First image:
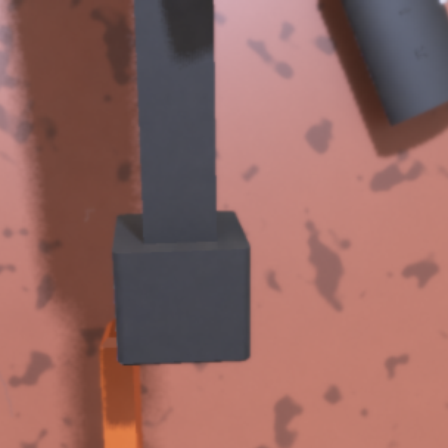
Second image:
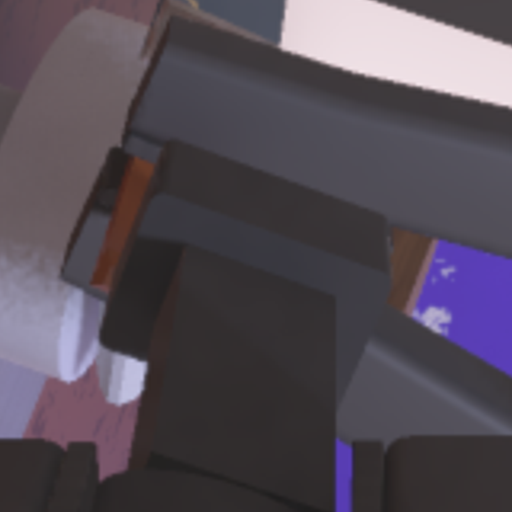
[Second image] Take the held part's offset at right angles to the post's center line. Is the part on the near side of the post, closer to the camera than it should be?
Yes

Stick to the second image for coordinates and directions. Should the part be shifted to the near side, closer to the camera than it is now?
No

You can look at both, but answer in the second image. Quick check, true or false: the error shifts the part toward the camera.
True

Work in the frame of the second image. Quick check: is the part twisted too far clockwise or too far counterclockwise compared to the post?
counterclockwise

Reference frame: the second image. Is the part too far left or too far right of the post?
right

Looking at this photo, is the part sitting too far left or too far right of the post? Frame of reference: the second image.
It's sitting too far right.

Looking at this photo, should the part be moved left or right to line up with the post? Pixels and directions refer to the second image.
It should be moved left.
